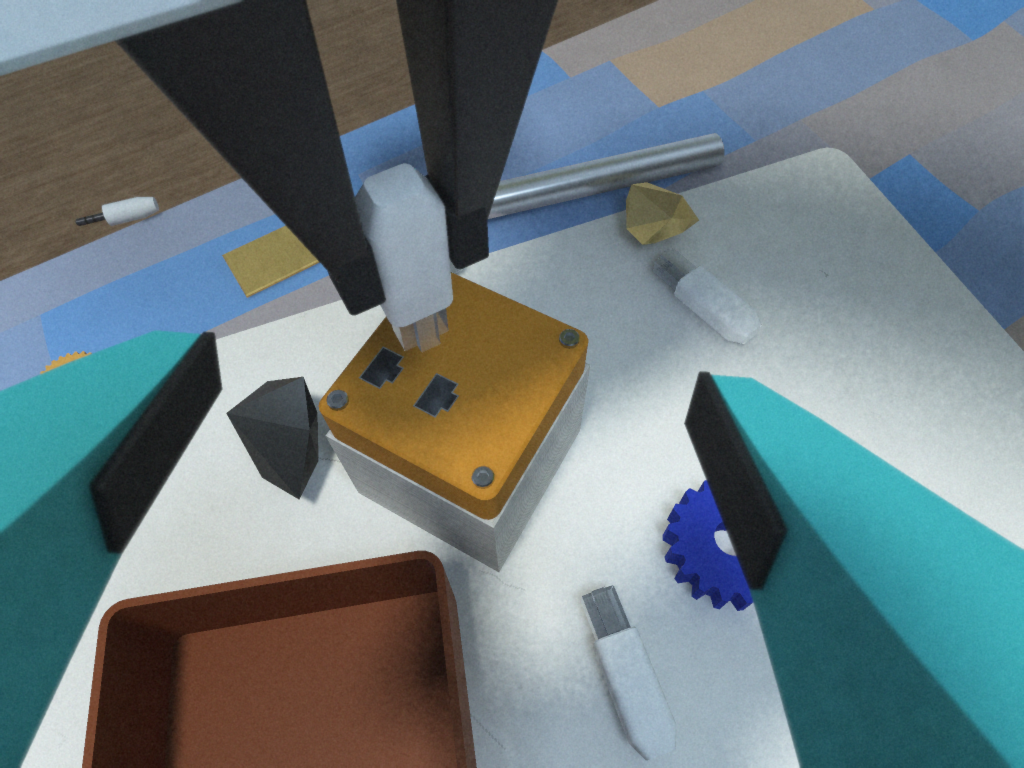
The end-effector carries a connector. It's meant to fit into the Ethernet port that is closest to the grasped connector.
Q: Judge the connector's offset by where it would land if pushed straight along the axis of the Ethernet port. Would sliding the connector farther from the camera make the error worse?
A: No
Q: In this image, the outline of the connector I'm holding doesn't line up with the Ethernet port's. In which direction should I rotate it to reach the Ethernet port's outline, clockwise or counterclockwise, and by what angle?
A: Counterclockwise, 31.4°.
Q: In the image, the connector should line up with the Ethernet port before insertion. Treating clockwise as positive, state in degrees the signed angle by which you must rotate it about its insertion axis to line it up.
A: -31.4°
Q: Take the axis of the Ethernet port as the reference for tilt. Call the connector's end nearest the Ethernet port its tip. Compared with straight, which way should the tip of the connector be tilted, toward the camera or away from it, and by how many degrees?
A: Toward the camera, 4.9°
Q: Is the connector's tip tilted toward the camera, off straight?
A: No.
